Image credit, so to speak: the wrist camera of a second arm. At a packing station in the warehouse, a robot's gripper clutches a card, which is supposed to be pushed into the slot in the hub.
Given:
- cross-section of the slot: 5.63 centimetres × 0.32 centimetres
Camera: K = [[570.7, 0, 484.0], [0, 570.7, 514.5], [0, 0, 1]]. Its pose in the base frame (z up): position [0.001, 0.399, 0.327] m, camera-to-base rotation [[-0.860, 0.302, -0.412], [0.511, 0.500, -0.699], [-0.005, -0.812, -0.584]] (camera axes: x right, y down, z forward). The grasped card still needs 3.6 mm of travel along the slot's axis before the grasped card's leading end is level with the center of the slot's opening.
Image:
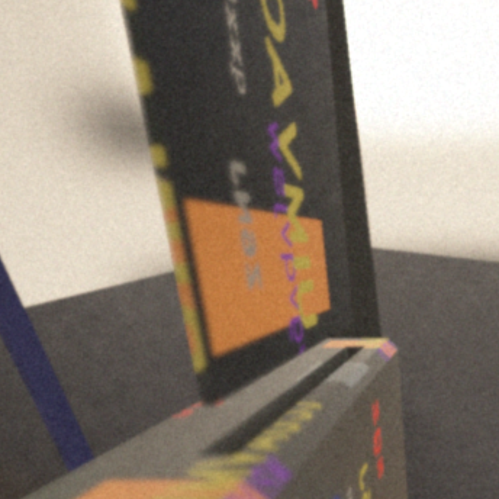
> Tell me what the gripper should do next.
It's lined up and straight, so push it straight in.

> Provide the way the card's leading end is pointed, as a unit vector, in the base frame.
[0.11, 0.15, -0.98]

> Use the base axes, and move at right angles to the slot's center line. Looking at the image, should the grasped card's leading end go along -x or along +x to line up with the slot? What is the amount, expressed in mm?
0.3 mm -x

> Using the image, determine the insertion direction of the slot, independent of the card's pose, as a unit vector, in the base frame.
[0.10, 0.15, -0.98]

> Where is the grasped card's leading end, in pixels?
(303, 351)

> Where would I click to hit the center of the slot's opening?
(311, 381)

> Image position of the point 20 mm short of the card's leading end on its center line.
(280, 162)

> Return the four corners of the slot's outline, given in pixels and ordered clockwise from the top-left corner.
(196, 455), (347, 345), (365, 345), (236, 455)

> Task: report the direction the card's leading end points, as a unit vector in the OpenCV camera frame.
[-0.01, 0.90, 0.43]

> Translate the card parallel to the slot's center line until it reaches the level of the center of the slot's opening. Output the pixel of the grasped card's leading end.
(307, 380)

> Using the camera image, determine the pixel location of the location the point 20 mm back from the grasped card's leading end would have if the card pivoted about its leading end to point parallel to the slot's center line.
(278, 162)
